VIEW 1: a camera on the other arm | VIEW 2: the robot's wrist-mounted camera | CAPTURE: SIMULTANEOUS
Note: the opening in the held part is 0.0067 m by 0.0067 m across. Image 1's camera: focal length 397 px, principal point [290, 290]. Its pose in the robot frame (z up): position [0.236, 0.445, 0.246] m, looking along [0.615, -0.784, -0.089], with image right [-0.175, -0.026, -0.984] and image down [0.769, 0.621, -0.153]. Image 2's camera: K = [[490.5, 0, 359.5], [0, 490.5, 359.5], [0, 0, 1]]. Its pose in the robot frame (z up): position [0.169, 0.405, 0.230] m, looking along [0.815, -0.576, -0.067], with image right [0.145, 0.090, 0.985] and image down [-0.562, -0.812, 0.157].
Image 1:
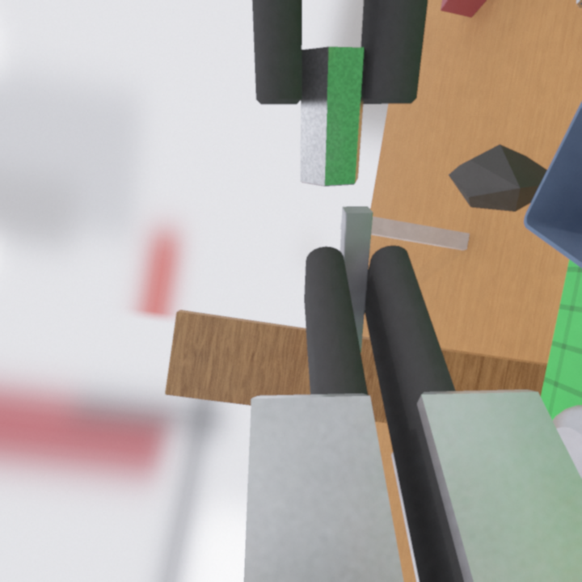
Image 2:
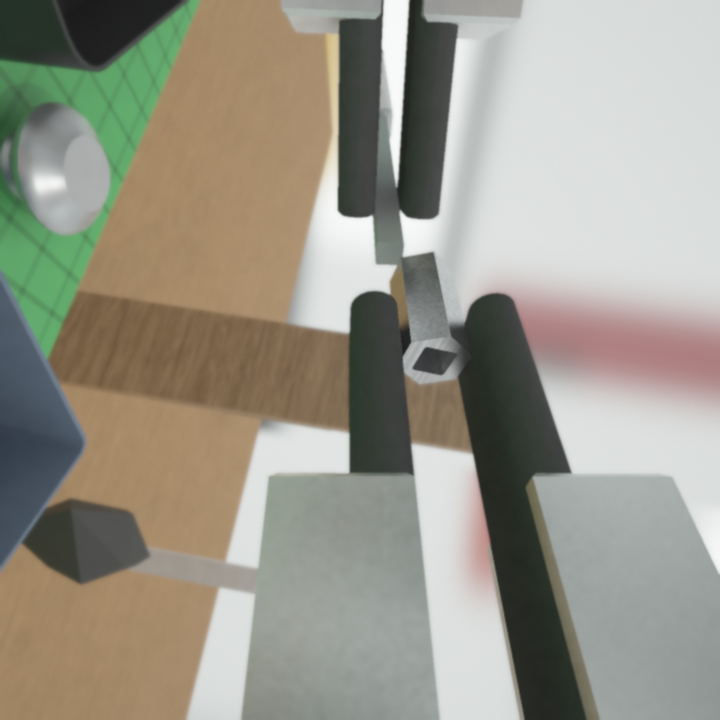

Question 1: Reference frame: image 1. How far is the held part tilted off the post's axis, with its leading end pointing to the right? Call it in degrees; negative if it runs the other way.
0
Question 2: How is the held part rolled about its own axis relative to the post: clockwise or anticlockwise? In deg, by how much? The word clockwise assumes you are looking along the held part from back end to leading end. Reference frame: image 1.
16 degrees clockwise
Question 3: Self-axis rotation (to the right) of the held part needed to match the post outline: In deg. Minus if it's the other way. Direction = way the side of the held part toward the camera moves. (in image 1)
16
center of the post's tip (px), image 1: [357, 209]
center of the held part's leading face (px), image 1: [329, 181]
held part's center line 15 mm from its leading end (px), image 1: [332, 109]
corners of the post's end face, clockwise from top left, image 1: [341, 206], [367, 206], [373, 212], [345, 213]
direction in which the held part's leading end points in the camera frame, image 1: [0.01, 0.90, 0.44]
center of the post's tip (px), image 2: [389, 254]
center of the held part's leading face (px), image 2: [420, 275]
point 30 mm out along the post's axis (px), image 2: [399, 348]
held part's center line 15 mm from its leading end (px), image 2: [427, 321]
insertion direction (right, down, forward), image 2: [-0.02, -0.74, 0.67]
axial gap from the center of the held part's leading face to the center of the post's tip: 6.4 mm
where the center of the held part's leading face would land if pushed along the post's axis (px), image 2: [417, 258]
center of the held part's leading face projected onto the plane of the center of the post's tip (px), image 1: [328, 208]
